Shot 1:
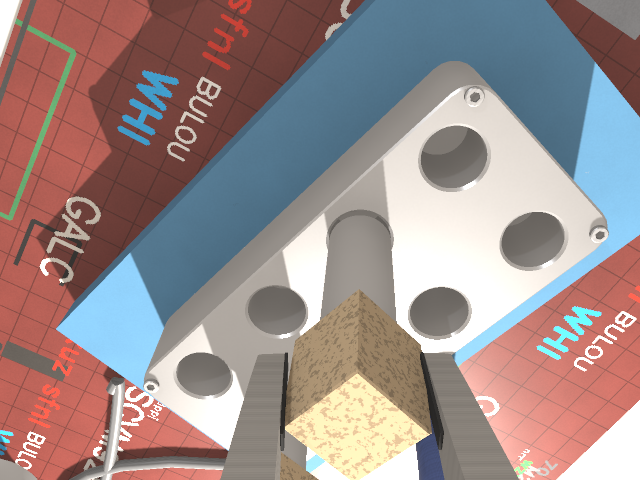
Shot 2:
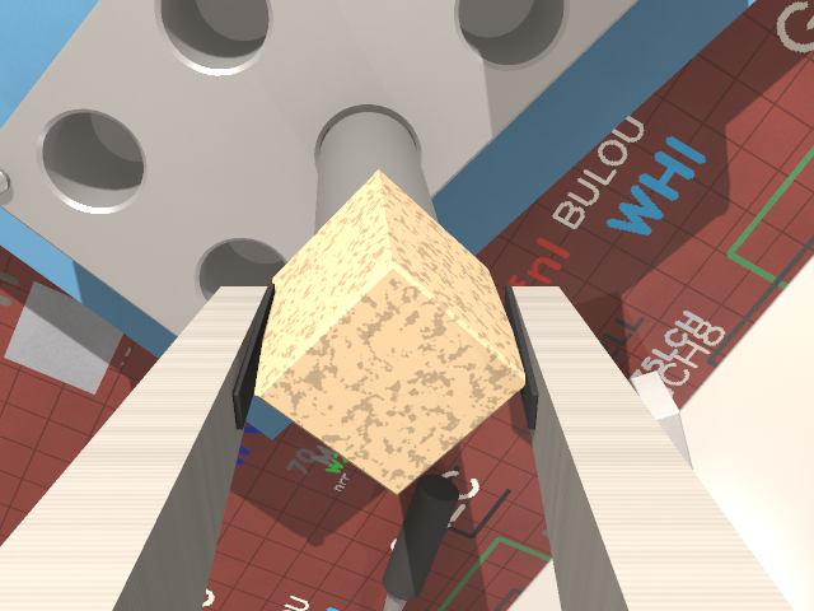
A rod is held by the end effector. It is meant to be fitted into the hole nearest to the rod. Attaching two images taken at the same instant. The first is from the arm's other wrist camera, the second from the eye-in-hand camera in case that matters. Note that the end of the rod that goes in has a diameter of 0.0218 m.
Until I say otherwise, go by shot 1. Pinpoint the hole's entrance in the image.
(359, 240)
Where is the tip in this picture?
(360, 241)
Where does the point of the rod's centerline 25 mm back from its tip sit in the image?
(359, 277)
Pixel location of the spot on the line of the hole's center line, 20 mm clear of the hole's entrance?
(362, 268)
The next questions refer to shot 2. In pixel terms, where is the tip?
(368, 158)
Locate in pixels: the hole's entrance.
(368, 158)
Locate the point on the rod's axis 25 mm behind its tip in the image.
(372, 197)
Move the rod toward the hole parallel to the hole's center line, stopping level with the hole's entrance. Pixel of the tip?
(368, 158)
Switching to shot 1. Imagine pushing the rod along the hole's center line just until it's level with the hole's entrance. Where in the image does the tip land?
(359, 240)
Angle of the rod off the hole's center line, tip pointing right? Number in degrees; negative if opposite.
3
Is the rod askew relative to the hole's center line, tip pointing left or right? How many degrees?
right, 3°
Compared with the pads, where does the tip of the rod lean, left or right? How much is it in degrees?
right, 4°
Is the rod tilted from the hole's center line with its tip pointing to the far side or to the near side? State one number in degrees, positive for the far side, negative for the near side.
0
